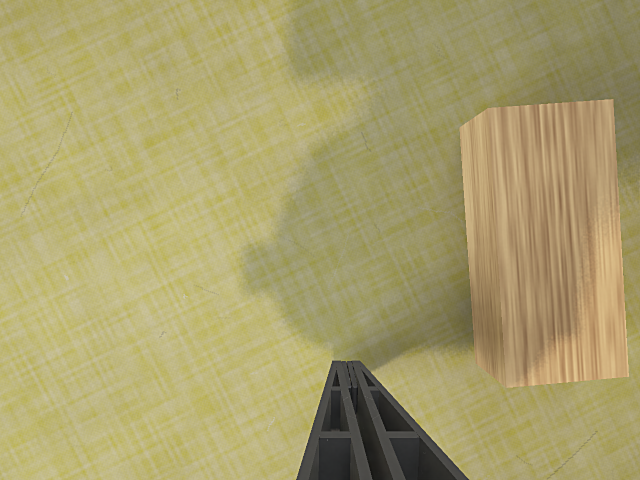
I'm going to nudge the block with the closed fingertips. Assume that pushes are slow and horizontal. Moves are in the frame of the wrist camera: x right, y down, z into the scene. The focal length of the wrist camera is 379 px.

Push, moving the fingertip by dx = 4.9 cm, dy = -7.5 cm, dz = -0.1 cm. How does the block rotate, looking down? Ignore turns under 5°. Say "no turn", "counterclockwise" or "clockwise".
clockwise

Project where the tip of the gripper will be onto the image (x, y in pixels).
(492, 149)

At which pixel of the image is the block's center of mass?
(538, 243)
